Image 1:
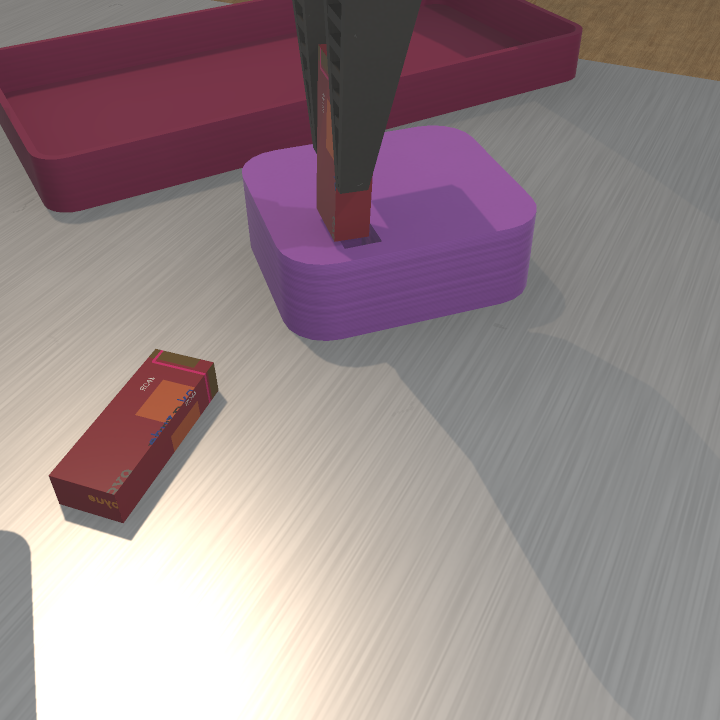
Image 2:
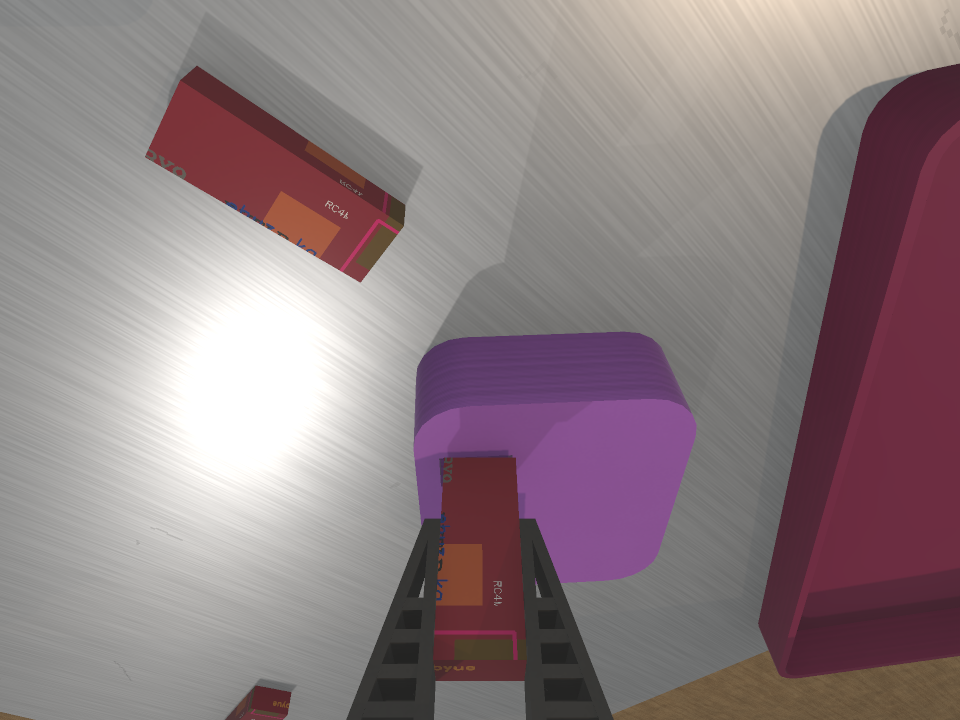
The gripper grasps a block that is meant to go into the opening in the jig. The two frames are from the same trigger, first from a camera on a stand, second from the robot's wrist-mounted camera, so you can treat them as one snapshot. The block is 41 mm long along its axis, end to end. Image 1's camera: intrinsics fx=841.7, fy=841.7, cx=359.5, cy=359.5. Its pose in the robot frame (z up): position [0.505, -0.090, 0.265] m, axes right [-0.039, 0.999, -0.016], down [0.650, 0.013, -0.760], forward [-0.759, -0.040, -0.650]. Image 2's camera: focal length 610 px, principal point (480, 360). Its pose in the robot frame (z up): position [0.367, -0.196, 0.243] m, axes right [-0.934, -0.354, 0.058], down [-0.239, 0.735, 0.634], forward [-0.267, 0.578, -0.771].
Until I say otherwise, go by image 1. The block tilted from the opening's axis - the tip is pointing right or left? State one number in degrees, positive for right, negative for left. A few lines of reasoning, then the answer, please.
Tip at (342, 222)
10 mm back along its center line: (343, 186)
If it were straight, that would be at (340, 185)
The difference has a component of 2.5 px right
At about 4.23 px/mm, that's 2.5 / 4.23 = 0.6 mm
Its back end leans asin(0.6 / 10) = 3° that way, so its tip points left
Answer: -3
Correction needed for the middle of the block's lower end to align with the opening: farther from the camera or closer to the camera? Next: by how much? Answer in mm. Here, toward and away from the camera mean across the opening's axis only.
0.0 mm
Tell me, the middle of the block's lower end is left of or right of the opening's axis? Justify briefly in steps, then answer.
Tip at (342, 222), opening at (353, 228)
Gap along the axis ≈ 1.9 mm
Pushed straight in, it lands at (342, 228)
Its miss has a component of 10.8 px left
Scale that way ≈ 4.07 px/mm
Offset = 10.8 / 4.07 = 2.7 mm
Answer: Left
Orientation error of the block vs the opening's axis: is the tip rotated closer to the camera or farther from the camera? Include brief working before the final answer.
If it were straight, the block would be seen about 59° from end-on
It's seen about 56° from end-on
Its back end leans 59 - 56 = 3° closer to the camera, so its tip points farther from the camera
Answer: Farther
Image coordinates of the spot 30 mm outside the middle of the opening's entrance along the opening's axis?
(350, 112)
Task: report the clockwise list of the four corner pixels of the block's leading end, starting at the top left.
(316, 208), (349, 203), (368, 236), (334, 241)
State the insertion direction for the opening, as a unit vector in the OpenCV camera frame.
[0.02, 0.76, 0.65]
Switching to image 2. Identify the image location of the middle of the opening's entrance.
(476, 471)
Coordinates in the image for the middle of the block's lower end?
(480, 470)
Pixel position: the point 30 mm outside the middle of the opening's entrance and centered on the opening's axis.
(484, 598)
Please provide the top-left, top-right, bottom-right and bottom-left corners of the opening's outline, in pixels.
(439, 458), (512, 455), (511, 483), (440, 486)
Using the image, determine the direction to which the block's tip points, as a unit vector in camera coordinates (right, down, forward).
[0.00, -0.67, 0.74]
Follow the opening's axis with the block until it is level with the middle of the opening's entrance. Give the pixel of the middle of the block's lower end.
(479, 463)
